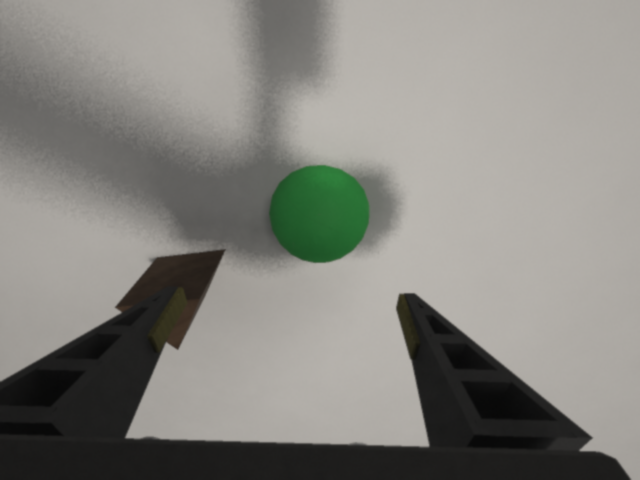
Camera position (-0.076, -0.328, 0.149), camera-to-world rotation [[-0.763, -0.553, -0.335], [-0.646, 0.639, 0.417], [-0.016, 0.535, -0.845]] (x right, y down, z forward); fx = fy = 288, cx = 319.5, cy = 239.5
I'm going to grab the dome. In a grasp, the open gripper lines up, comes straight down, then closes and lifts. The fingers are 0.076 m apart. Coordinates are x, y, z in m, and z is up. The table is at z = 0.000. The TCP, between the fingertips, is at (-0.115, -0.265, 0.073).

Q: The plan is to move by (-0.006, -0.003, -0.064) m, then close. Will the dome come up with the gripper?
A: Yes.
